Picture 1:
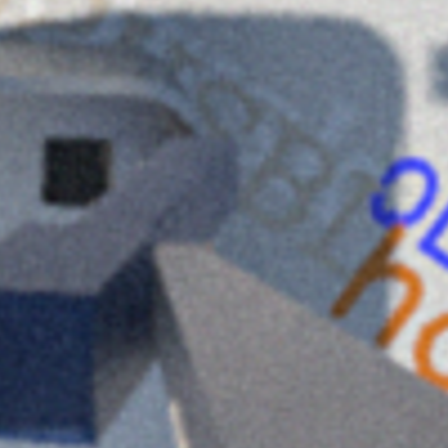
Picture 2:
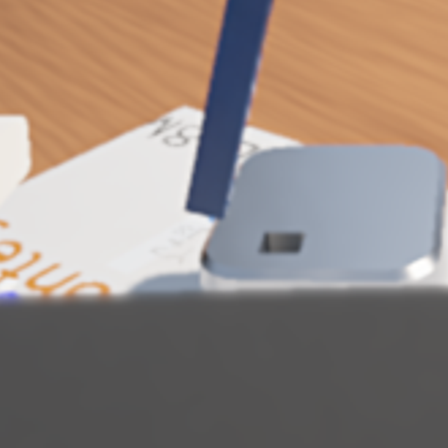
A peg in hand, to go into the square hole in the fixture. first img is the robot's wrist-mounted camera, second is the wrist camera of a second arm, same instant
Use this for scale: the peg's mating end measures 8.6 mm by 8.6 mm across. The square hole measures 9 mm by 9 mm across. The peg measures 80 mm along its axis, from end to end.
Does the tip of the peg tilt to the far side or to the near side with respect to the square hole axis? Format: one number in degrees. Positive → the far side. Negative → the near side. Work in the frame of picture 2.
4
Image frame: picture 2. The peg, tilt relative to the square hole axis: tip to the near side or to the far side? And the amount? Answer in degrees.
4 degrees to the far side
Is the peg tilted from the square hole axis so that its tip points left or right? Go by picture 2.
Left
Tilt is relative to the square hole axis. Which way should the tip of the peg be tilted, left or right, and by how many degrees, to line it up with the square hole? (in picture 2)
Right, 16 degrees
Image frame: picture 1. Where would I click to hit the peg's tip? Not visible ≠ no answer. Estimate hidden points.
[203, 172]
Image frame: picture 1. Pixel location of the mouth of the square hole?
[77, 172]
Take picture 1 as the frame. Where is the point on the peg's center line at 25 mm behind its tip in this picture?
[161, 216]
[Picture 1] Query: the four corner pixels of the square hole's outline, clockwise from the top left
[43, 136], [115, 138], [112, 208], [40, 206]
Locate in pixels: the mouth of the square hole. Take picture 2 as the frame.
[282, 242]
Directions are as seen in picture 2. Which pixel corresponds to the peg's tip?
[206, 207]
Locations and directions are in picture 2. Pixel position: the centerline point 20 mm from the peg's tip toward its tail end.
[224, 122]
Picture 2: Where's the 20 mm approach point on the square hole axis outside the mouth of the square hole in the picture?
[274, 157]
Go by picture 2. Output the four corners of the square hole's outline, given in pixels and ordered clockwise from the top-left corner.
[264, 231], [306, 231], [299, 254], [257, 253]
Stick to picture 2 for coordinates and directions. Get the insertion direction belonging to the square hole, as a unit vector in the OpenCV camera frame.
[0.05, 0.93, 0.37]
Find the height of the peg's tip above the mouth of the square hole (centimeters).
1.0
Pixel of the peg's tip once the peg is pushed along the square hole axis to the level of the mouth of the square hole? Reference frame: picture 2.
[211, 248]
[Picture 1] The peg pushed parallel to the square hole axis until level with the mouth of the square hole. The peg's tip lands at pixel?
[195, 157]
